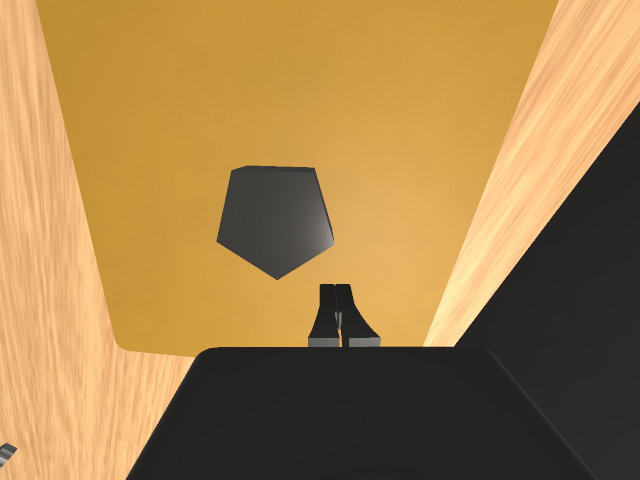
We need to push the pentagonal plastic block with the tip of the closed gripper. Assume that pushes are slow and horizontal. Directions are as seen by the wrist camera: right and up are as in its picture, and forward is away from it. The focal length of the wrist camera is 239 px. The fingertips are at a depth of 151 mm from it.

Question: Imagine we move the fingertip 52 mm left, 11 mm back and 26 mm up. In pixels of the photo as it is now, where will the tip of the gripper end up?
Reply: [247, 252]

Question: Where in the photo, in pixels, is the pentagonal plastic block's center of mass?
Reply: [278, 217]

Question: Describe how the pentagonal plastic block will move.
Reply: It slides, and turns clockwise by about 40° (seen from above).

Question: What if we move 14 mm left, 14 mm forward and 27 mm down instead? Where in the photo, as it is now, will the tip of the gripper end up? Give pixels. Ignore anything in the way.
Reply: [312, 326]

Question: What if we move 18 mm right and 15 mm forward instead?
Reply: [359, 287]

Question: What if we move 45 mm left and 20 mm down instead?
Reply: [262, 323]

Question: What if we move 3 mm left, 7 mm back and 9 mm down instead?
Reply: [330, 308]

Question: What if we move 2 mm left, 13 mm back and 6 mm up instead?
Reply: [332, 287]
